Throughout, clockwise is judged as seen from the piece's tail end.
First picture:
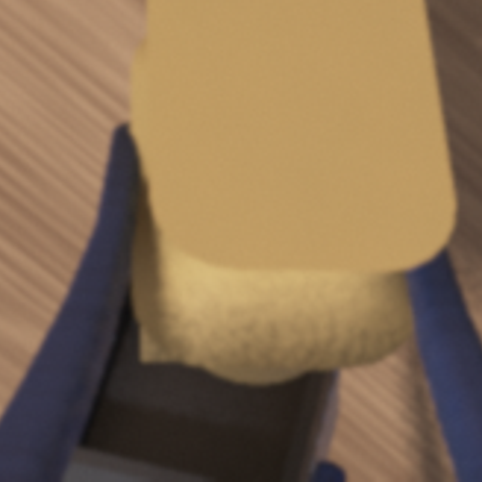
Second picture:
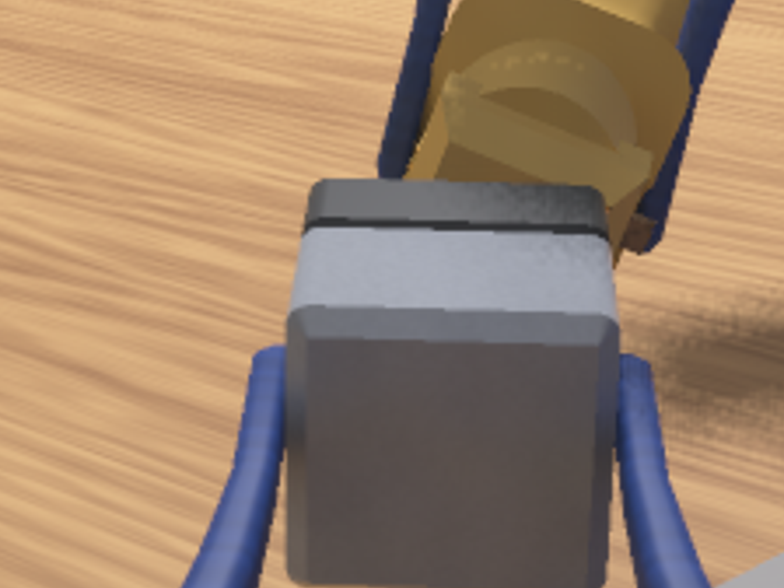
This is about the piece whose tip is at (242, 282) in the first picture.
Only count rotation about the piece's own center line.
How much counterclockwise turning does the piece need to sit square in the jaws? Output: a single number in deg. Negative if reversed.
-5.2
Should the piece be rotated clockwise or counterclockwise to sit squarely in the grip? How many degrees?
Clockwise, 5.2°
